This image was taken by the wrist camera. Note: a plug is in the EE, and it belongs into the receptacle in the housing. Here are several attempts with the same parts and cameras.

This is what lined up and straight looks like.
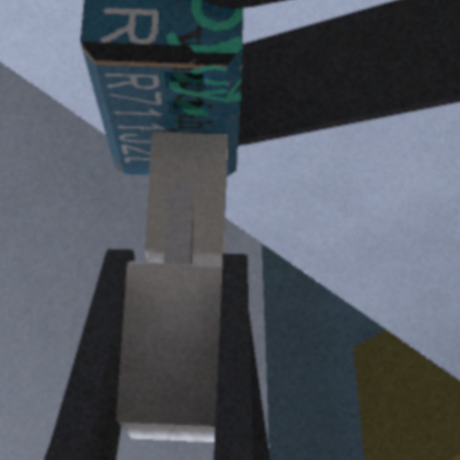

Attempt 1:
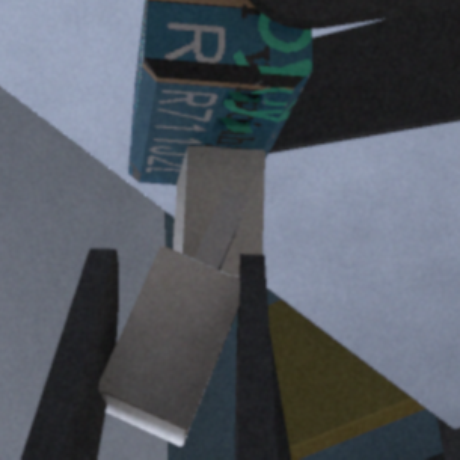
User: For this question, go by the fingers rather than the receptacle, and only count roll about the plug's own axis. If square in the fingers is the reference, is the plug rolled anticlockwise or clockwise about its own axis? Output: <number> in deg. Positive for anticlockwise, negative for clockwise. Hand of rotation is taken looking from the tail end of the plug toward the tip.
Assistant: -4
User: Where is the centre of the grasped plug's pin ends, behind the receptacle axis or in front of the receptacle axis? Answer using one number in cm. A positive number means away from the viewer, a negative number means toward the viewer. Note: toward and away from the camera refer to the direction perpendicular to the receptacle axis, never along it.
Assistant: 0.45
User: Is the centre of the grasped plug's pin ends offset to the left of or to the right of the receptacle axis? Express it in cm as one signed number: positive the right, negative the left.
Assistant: -0.05
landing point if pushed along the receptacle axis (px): (236, 122)
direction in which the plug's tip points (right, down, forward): [0.39, -0.83, 0.40]

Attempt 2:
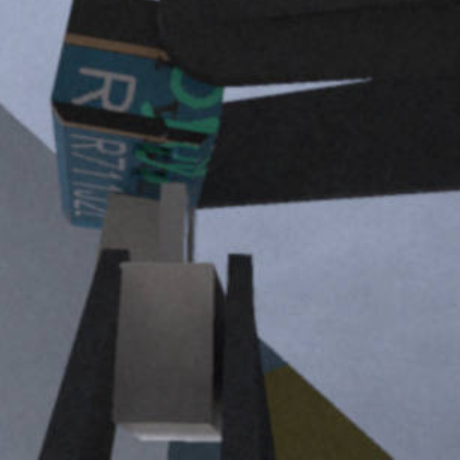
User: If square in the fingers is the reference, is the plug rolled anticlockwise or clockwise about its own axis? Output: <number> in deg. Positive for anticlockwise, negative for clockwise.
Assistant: 5
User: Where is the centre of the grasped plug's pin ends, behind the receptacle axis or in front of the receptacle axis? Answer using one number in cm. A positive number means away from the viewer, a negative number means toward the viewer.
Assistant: 0.23
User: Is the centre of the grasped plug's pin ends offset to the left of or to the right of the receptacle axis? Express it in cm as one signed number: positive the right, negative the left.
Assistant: 0.49
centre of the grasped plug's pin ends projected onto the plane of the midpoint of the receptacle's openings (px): (183, 174)
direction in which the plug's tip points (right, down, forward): [0.02, -0.91, 0.42]

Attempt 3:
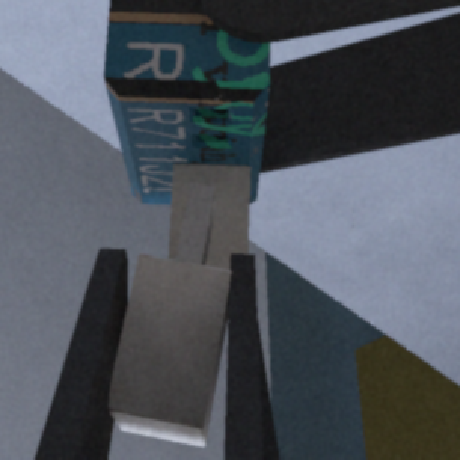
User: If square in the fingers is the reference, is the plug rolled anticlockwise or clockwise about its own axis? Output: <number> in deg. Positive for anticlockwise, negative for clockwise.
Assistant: 0
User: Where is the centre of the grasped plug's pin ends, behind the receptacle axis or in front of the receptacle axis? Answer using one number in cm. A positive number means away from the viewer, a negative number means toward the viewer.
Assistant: 0.16
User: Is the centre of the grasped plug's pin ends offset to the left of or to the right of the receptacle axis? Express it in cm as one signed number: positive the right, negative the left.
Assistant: -0.07
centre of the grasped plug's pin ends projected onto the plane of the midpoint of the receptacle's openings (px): (206, 132)
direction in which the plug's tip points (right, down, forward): [0.19, -0.89, 0.42]
